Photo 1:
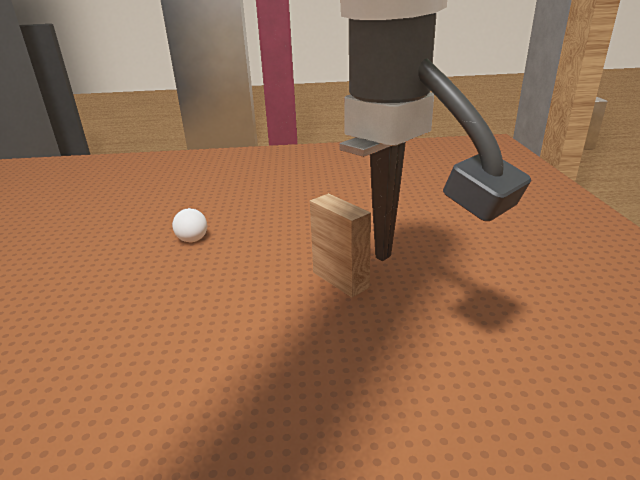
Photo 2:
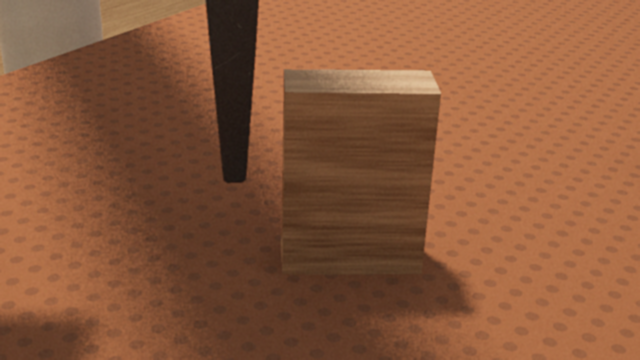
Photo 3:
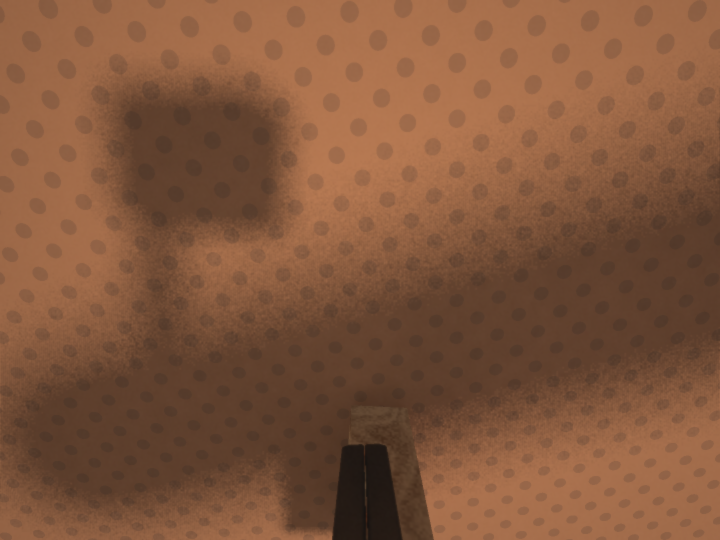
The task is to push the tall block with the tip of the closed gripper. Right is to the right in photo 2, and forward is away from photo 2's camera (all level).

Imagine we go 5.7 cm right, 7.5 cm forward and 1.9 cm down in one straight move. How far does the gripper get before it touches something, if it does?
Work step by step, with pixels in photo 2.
Path of the gripper's tip: [234, 177] to [365, 142]
Height above the table: 4.5 cm to 2.6 cm
After 1.9 cm, a finger hits the tall block at [285, 80].
Answer: About 1.9 cm
